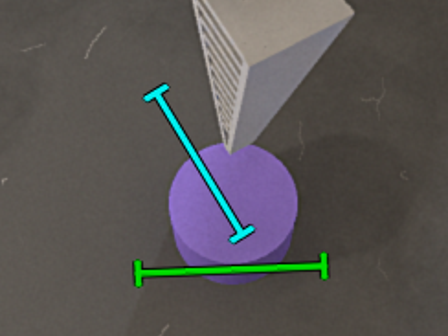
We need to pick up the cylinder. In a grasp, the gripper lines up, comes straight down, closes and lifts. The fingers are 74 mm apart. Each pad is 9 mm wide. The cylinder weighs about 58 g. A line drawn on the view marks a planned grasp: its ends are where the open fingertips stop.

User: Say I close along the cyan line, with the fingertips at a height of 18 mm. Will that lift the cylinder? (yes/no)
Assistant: no
